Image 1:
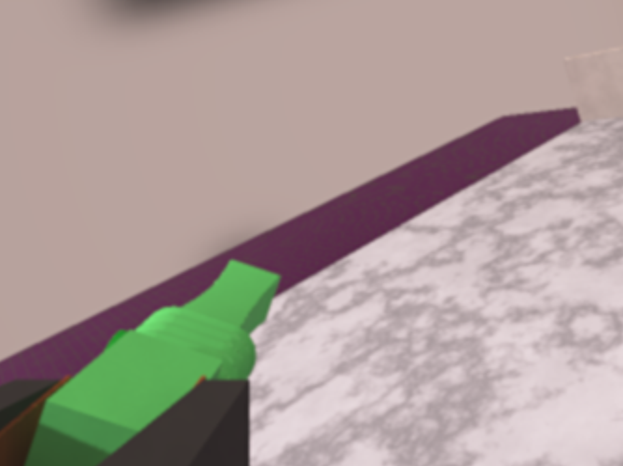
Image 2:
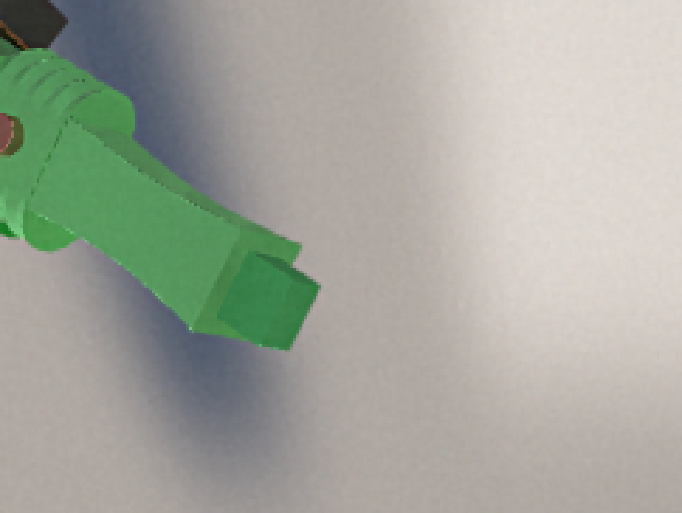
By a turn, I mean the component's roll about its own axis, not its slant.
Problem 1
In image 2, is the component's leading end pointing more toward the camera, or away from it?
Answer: Toward

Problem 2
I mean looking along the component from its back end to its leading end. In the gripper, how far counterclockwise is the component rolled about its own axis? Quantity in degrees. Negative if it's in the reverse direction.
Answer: -18

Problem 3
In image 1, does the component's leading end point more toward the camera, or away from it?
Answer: Away
